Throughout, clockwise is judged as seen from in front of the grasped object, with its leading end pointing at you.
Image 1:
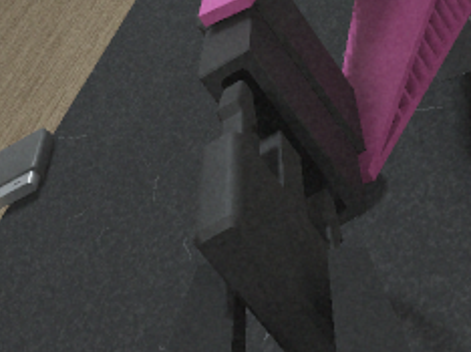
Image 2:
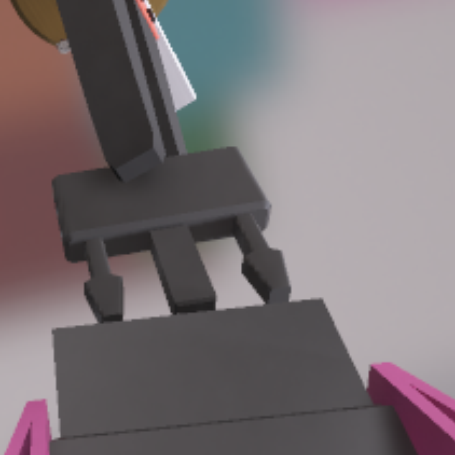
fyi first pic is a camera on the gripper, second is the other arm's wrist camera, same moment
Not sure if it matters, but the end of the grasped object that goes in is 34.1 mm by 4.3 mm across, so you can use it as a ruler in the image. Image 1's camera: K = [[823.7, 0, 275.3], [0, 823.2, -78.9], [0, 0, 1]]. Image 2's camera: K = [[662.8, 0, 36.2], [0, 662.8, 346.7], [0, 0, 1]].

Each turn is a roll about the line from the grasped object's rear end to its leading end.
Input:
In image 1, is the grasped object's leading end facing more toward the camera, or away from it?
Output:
away

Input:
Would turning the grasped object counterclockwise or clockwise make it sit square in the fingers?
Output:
counterclockwise

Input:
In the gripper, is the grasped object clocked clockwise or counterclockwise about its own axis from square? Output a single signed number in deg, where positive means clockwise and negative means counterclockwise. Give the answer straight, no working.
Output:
26
